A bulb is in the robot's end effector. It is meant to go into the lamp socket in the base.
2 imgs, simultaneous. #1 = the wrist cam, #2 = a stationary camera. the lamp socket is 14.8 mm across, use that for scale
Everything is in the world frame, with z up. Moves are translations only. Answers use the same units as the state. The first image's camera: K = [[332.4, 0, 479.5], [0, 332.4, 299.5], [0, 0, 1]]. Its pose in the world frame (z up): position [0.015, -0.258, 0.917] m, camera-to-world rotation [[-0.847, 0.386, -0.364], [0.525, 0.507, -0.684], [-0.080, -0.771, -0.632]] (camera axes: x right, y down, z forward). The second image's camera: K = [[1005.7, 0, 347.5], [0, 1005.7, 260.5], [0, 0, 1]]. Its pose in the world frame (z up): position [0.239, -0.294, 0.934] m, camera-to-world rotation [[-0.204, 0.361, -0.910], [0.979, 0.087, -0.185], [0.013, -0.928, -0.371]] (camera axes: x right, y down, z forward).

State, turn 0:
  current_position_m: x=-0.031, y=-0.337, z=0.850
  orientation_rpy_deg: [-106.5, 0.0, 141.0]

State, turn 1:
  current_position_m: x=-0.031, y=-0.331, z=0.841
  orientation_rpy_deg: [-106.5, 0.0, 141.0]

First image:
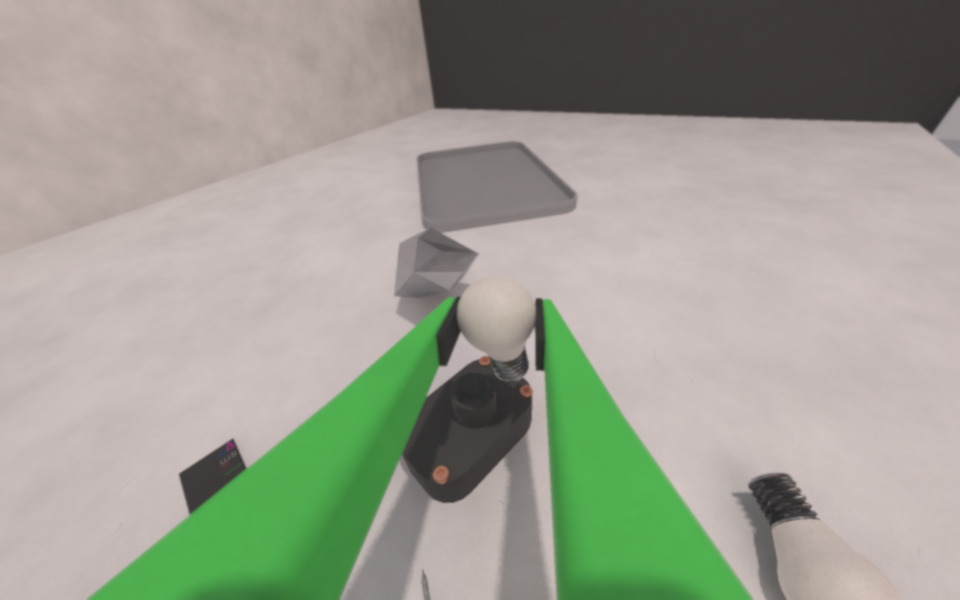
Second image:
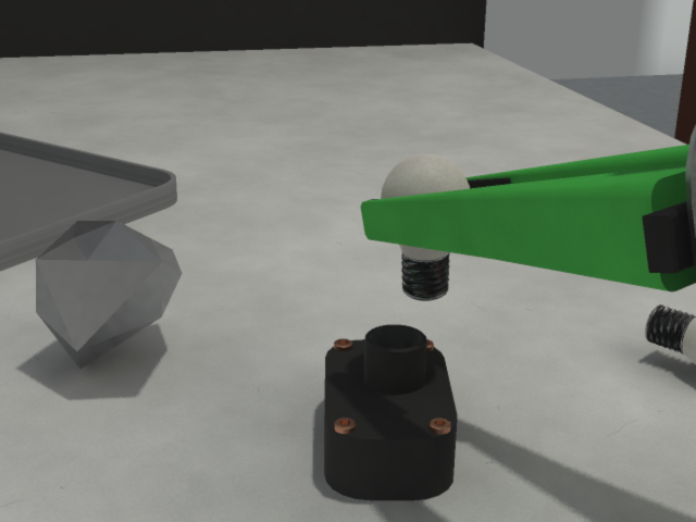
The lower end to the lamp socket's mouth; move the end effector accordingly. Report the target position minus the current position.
x=0.015, y=-0.006, z=-0.009
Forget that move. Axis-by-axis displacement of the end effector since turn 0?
x=0.000, y=0.006, z=-0.009
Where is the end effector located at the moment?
x=-0.031, y=-0.331, z=0.841
